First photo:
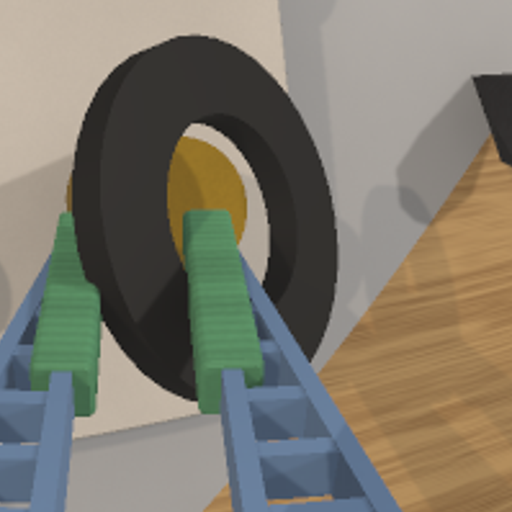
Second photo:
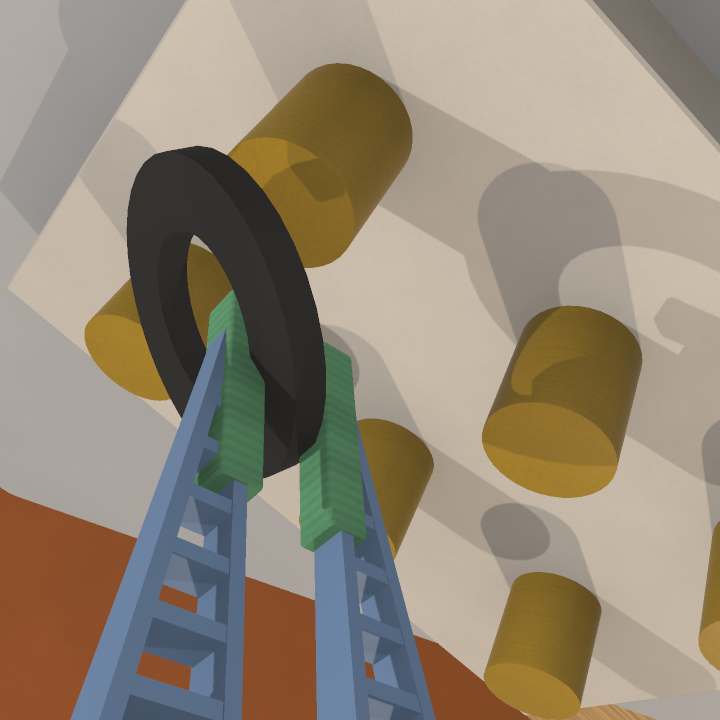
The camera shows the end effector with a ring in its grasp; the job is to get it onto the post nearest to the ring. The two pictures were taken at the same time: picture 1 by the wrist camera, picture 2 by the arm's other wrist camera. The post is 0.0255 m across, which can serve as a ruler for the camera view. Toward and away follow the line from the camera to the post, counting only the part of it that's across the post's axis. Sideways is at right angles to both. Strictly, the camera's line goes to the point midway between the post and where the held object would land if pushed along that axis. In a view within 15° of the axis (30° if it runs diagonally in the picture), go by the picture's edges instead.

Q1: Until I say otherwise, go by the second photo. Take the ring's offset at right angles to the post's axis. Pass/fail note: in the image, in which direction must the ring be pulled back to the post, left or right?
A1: Left
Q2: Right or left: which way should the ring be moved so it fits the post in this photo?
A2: left
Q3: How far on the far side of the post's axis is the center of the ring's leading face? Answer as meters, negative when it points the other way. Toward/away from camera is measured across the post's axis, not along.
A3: 0.0020
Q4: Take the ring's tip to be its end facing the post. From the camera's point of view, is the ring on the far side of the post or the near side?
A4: The far side
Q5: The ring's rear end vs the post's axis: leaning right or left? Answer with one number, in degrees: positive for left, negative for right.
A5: 31
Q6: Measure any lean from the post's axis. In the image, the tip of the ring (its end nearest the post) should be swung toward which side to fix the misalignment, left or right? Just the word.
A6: left
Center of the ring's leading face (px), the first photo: (208, 220)
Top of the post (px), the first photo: (177, 211)
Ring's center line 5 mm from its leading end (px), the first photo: (237, 214)
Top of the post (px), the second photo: (285, 206)
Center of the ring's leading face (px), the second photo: (231, 313)
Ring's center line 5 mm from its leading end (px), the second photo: (202, 321)
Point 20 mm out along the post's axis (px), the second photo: (228, 274)
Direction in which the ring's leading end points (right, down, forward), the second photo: [0.79, -0.29, 0.54]
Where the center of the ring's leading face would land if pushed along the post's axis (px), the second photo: (297, 227)
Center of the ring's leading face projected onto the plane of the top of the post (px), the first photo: (153, 205)
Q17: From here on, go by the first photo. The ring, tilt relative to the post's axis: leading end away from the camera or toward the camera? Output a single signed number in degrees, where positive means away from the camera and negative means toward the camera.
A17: -25
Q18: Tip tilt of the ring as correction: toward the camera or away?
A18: As correction, the tip should be tilted 25° away from the camera.
